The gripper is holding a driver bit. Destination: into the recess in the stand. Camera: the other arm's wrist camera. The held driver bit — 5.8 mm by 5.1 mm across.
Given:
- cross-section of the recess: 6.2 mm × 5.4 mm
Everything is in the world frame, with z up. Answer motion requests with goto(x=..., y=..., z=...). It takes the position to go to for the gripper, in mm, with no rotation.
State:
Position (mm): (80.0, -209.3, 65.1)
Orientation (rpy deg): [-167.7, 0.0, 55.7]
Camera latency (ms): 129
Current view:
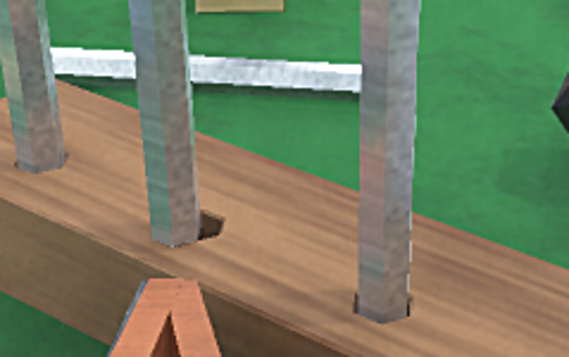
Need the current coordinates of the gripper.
(80.0, -209.3, 65.1)

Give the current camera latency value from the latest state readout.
129 ms

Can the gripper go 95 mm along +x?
goto(x=175.0, y=-209.3, z=65.1)

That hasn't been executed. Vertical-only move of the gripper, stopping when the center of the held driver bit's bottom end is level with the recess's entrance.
goto(x=80.0, y=-209.3, z=64.9)
